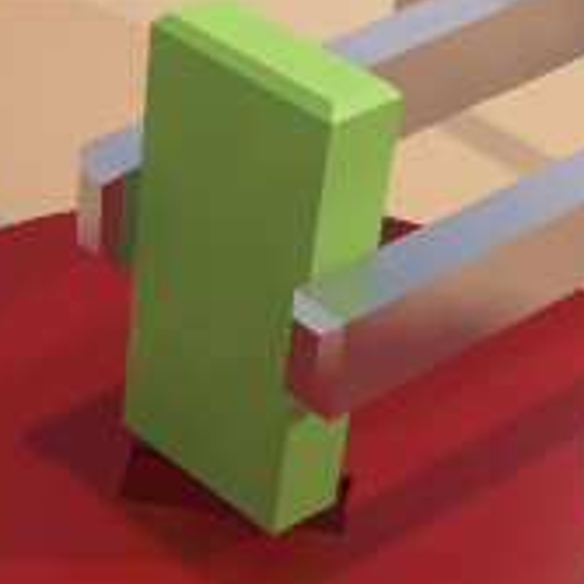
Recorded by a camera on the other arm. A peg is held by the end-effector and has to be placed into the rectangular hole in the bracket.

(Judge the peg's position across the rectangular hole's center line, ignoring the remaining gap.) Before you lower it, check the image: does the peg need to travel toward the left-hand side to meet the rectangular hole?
No

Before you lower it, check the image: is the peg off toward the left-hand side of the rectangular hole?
Yes

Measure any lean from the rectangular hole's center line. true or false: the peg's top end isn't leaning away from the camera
false

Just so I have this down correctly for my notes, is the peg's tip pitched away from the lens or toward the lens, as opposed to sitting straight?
Toward

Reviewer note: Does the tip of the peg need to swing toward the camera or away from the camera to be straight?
The tip needs to swing 3° away from the camera.

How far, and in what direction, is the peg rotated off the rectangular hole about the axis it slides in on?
38 degrees clockwise

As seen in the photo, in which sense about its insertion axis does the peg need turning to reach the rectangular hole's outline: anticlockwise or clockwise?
anticlockwise

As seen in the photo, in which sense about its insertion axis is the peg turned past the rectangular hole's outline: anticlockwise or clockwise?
clockwise
